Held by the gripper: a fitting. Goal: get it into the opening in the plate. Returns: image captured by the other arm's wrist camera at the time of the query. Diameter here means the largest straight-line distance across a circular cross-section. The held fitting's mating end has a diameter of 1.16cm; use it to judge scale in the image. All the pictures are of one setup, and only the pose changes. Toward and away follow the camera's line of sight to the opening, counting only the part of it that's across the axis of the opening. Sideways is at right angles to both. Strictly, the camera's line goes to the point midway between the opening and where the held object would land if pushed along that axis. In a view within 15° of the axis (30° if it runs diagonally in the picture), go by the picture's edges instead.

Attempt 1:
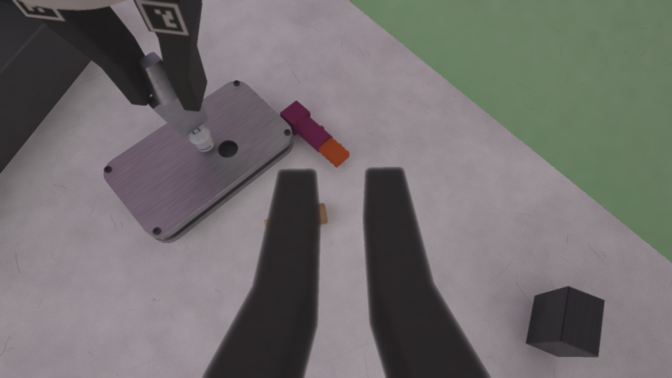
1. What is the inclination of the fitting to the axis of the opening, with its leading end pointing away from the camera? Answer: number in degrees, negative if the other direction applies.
-8
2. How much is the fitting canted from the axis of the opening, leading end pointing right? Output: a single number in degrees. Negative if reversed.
+3

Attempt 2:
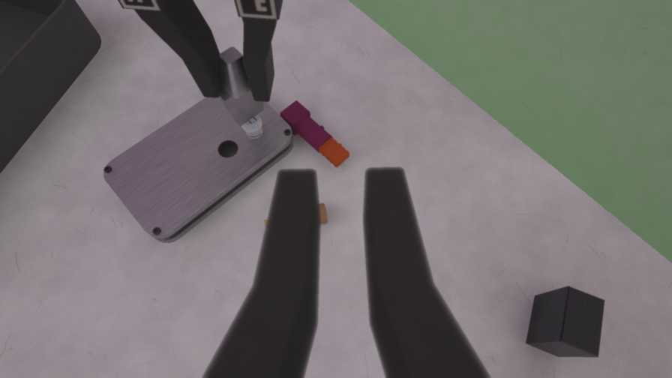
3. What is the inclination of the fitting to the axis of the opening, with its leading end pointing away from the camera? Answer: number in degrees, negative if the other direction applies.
0
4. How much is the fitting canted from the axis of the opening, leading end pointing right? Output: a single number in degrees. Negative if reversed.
0

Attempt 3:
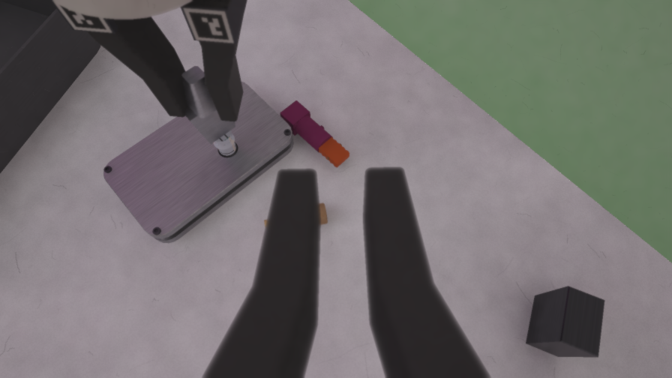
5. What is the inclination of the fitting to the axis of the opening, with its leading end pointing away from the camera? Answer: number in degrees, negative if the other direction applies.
0
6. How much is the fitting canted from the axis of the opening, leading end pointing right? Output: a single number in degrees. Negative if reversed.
0

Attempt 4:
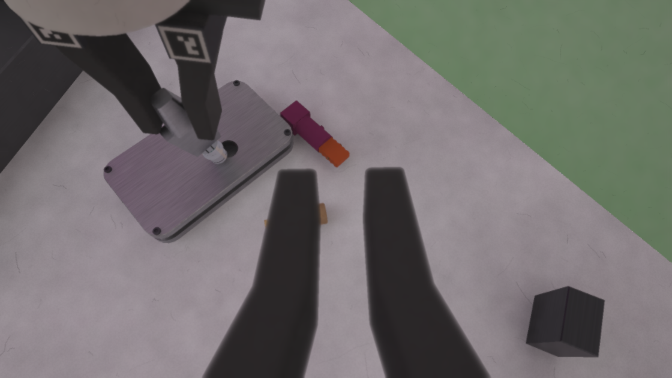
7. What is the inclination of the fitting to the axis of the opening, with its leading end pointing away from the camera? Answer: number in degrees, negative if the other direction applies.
+2
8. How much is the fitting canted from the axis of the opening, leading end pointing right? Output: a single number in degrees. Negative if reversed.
+9

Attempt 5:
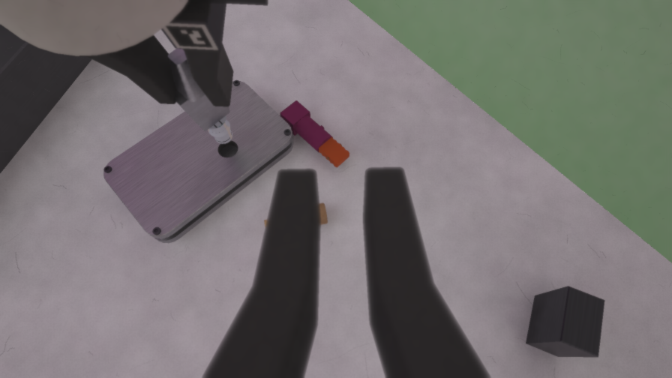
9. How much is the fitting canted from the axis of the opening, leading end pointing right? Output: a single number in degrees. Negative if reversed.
+2

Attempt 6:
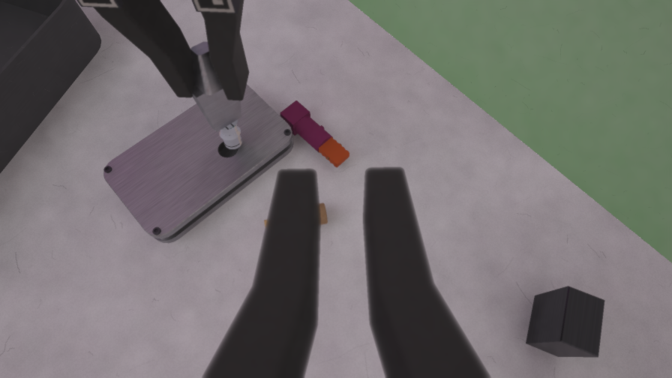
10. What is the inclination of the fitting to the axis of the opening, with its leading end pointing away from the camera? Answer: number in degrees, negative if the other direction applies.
-10

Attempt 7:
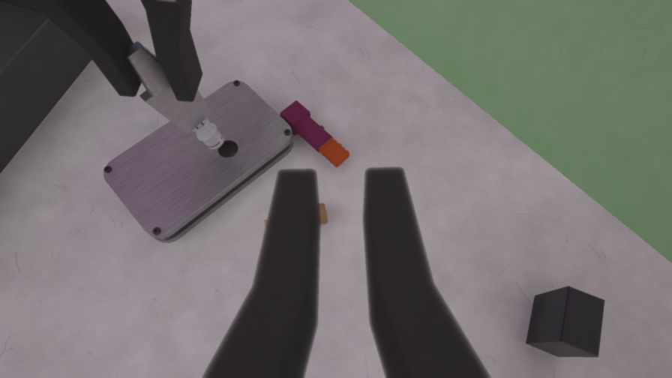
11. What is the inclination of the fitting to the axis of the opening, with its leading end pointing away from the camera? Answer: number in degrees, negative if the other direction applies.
-18
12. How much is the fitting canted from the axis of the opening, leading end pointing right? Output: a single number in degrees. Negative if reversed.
+13

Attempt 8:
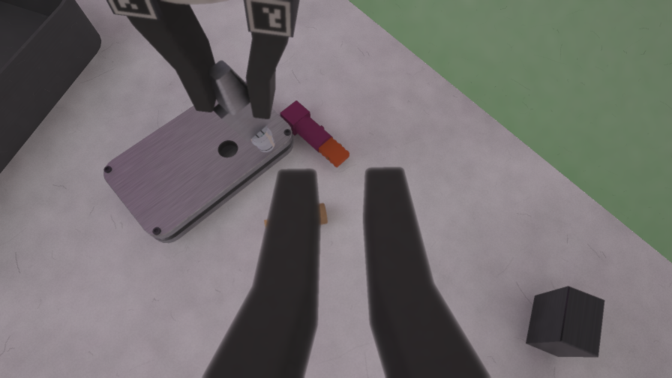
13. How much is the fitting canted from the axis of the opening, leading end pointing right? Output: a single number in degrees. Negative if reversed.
+10
